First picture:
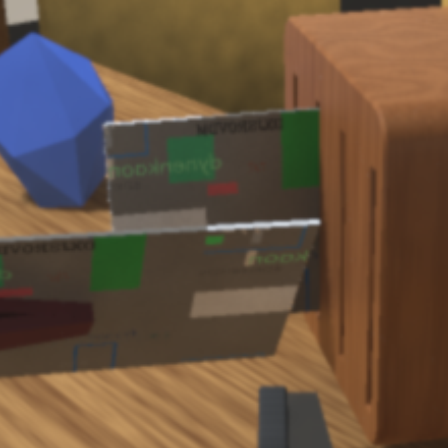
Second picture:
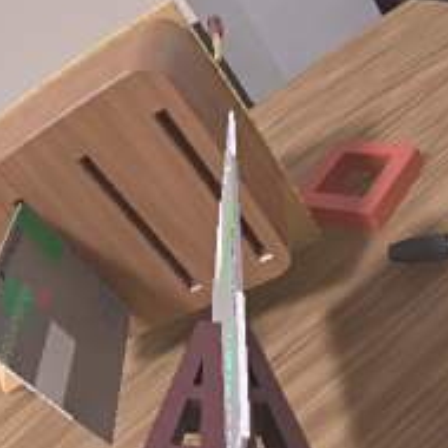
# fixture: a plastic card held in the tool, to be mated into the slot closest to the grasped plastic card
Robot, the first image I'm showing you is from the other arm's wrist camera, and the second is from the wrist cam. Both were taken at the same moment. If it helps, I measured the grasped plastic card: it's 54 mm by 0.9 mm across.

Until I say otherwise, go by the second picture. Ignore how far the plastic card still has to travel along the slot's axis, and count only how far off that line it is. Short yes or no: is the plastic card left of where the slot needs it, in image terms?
No

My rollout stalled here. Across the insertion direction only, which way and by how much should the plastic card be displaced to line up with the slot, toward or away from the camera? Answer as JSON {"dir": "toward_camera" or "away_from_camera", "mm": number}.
{"dir": "away_from_camera", "mm": 5.0}

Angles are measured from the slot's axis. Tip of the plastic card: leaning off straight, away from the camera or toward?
Away

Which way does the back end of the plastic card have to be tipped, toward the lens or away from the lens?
Away from the lens

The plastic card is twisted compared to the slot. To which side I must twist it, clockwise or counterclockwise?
Counterclockwise

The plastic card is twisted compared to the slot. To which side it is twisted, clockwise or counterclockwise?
Clockwise

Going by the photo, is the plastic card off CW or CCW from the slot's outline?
It's off 35° CW.
